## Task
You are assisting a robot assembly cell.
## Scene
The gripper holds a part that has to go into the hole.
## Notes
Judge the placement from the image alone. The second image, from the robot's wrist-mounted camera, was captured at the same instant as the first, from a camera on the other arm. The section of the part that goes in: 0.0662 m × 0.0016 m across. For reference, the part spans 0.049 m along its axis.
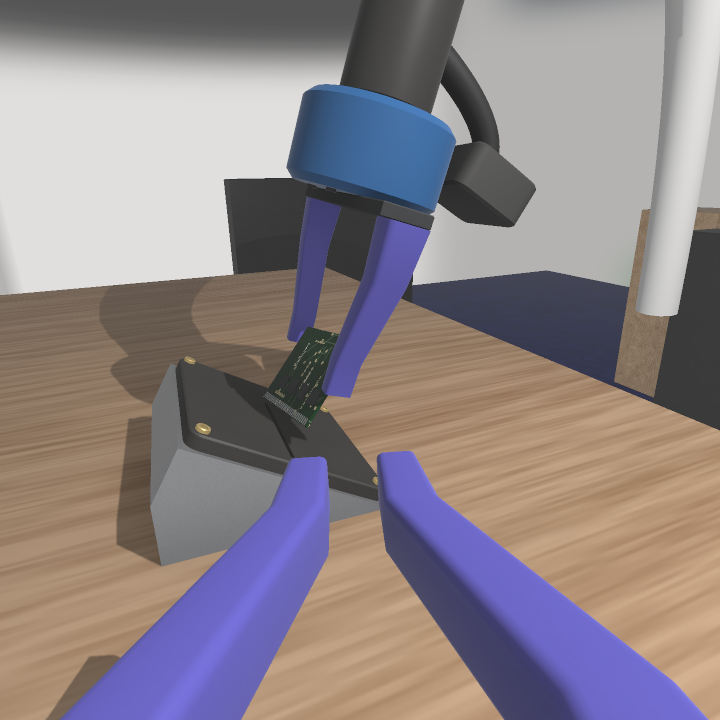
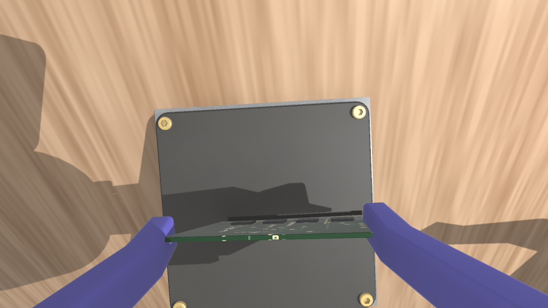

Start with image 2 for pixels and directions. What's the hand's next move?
Tilt the part's rear end 9.9° right and 12.0° away from the camera, pivoting on its leading end. Shift the part 4 mm right. Then push it straight in.
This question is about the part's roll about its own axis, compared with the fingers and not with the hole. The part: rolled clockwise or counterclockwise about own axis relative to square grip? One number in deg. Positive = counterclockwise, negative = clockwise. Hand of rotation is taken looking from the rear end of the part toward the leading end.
-0.5
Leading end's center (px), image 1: (282, 410)
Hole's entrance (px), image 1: (277, 427)
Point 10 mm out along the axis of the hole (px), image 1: (285, 410)
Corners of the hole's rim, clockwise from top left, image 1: (263, 402), (267, 403), (294, 457), (290, 456)
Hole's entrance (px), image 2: (294, 215)
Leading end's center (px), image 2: (287, 221)
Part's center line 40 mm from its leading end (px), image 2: (267, 233)
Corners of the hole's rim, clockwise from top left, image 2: (228, 217), (360, 210), (361, 214), (228, 221)
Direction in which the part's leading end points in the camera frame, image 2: [0.22, 0.12, 0.97]
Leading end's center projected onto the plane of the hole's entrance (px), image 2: (287, 216)
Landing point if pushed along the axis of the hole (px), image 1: (276, 424)
